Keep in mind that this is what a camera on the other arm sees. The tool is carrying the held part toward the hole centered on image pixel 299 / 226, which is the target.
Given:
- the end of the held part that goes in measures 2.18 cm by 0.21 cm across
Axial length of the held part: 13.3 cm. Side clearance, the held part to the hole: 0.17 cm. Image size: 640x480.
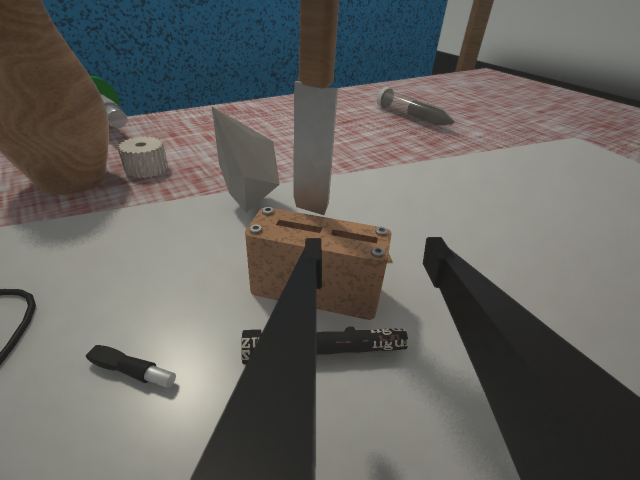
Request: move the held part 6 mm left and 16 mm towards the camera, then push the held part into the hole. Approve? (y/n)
No. Twist the held part 11° counterclockwise, as seen from its upper end. Then make that move, and slide it straight in.

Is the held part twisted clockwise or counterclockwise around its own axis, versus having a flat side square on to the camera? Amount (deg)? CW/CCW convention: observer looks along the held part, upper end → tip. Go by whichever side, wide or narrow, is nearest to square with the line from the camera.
25° clockwise

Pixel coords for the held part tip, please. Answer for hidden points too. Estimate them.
(310, 210)

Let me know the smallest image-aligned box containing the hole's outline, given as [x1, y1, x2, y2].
[275, 219, 322, 233]

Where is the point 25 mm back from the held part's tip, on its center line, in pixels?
(312, 172)

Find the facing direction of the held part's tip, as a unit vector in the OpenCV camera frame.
[-0.06, 0.79, 0.61]

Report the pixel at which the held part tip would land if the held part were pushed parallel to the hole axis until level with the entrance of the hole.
(310, 211)

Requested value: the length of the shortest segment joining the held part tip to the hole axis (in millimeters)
17
